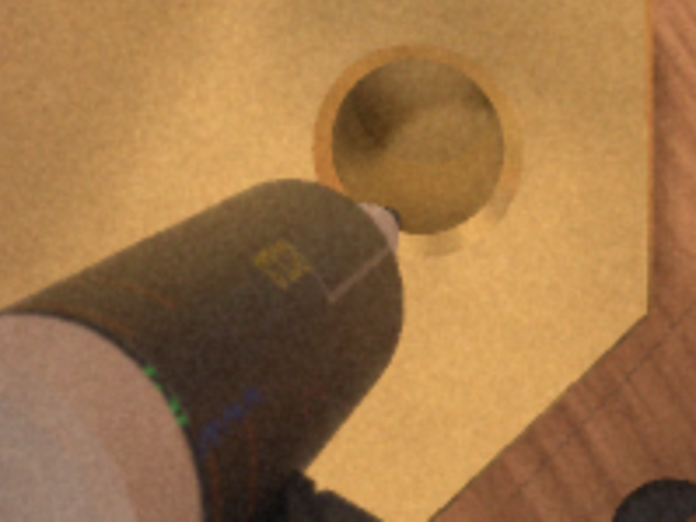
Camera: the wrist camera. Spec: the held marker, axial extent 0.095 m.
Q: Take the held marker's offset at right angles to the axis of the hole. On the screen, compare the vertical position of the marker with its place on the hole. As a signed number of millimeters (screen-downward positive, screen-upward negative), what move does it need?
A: -4.4 mm
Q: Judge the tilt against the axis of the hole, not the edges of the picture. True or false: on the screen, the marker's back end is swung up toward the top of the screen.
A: True
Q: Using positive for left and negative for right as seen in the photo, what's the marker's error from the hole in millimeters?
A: +2.2 mm
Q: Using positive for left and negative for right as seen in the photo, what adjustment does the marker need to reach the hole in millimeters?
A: -2.2 mm
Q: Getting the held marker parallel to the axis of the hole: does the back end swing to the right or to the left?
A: Right
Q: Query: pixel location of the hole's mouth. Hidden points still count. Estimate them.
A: [416, 150]
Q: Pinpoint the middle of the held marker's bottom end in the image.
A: [392, 217]
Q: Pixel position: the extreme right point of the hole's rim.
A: [505, 152]
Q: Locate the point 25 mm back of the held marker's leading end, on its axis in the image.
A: [333, 264]
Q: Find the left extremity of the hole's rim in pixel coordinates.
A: [329, 147]
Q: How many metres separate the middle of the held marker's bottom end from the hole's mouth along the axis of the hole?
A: Unclear when looking along the axis: roughly 0.0000 to 0.0150 m. A look from the side would settle it.
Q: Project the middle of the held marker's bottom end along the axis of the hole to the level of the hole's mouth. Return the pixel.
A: [396, 191]
